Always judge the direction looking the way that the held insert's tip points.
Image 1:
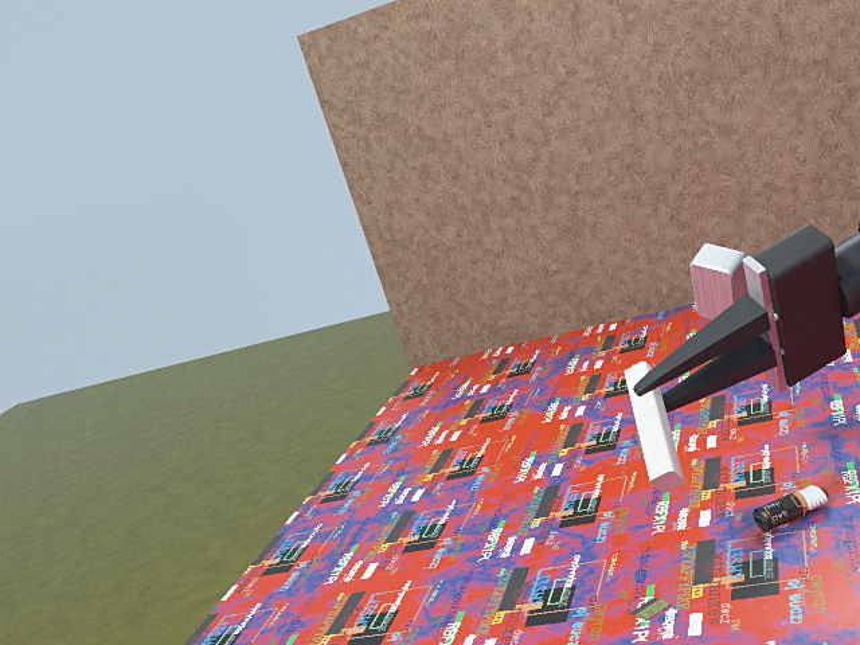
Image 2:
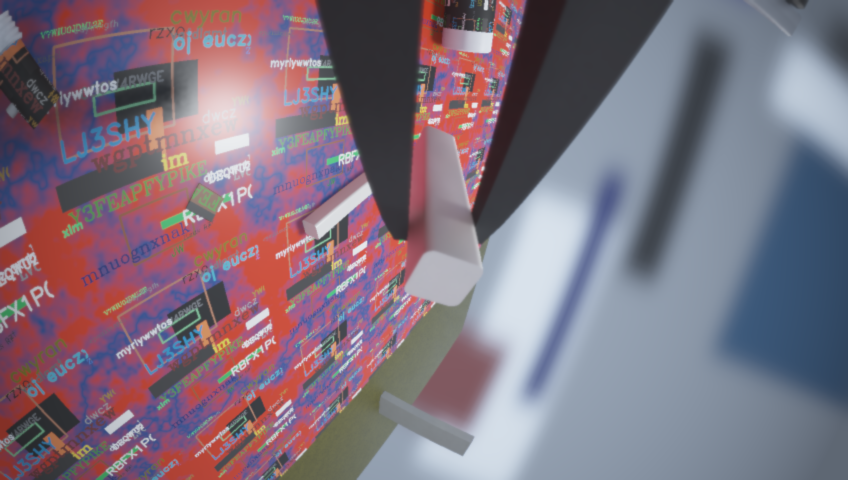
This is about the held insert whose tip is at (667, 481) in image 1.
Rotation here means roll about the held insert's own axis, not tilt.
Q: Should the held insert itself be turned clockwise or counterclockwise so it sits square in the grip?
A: Counterclockwise

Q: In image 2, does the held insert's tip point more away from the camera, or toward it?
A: Away

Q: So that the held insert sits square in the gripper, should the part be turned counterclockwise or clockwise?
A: Counterclockwise
